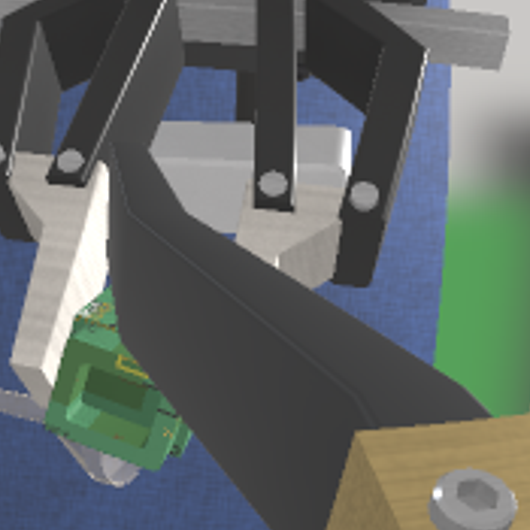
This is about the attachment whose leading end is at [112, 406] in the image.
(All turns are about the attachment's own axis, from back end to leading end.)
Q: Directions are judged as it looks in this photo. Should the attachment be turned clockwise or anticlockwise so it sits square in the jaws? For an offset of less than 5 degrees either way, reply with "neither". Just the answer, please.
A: Anticlockwise
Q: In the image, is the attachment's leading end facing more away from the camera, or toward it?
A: Toward
